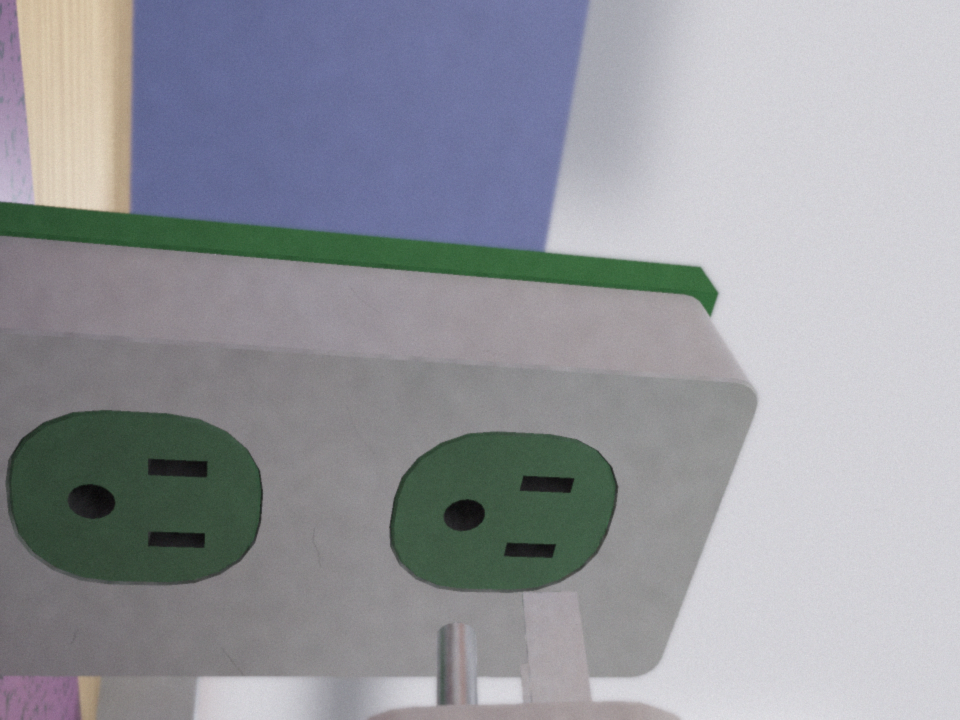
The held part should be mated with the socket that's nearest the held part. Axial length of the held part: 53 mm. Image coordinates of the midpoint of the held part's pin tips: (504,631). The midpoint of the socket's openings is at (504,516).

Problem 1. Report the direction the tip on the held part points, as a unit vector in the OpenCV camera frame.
[-0.03, -0.57, 0.82]

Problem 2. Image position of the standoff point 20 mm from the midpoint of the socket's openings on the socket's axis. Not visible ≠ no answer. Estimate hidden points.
(528,621)

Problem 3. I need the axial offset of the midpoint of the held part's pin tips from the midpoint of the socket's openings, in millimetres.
25.8

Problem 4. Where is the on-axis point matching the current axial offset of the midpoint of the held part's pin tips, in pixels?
(536,656)

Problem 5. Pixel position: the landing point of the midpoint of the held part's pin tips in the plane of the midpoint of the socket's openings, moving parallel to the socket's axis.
(476,492)

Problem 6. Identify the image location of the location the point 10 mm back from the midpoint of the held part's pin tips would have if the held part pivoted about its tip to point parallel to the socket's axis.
(518,699)

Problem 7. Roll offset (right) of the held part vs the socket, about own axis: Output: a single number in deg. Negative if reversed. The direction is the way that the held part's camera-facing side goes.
-10

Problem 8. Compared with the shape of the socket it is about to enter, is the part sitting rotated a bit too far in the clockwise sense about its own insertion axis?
No

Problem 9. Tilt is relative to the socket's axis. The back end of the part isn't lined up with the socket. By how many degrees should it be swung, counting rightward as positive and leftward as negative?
+6°

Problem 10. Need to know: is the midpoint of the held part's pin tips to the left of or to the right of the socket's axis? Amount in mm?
3.2 mm left

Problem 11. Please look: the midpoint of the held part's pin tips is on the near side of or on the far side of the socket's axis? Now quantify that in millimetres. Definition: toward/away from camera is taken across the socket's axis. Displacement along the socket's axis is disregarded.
5.7 mm to the near side

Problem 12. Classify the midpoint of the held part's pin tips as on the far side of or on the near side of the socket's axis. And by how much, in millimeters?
5.7 mm to the near side

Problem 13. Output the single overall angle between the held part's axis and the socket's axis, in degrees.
6
